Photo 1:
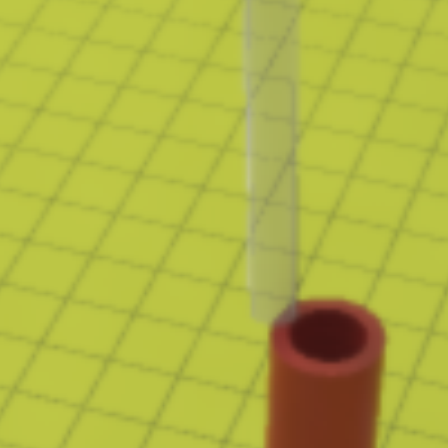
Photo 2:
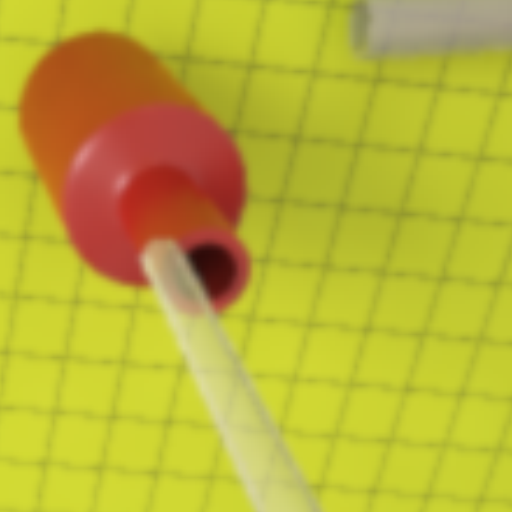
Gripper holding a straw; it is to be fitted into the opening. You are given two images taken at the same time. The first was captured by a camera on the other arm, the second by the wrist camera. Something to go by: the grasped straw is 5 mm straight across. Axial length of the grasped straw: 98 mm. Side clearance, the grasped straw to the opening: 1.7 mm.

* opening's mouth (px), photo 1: (328, 335)
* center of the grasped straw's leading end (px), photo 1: (274, 310)
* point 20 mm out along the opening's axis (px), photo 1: (338, 178)
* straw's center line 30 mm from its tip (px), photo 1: (271, 63)
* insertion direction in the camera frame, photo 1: [0.00, 0.68, 0.73]
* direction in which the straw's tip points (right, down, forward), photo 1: [0.04, 0.70, 0.71]
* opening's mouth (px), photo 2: (205, 273)
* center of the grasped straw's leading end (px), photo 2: (161, 257)
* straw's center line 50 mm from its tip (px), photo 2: (237, 410)
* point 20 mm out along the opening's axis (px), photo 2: (243, 328)
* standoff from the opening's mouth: 0.3 mm
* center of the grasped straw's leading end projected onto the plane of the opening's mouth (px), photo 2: (161, 256)
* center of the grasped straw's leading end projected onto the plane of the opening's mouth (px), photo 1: (274, 312)
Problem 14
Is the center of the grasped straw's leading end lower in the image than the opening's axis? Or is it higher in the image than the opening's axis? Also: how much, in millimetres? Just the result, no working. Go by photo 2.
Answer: higher, 2.3 mm
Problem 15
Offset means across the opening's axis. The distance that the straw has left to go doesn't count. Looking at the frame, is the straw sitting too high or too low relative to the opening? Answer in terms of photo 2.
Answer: Too high
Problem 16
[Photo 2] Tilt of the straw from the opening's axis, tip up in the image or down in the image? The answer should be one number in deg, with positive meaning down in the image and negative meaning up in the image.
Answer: 1
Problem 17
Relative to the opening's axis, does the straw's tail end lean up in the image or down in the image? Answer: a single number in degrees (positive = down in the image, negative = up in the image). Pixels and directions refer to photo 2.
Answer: -1
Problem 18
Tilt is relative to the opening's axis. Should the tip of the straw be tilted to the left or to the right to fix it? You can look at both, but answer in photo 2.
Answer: The tip should be tilted to the left.
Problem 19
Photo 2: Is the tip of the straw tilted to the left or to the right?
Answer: The tip is tilted to the right.
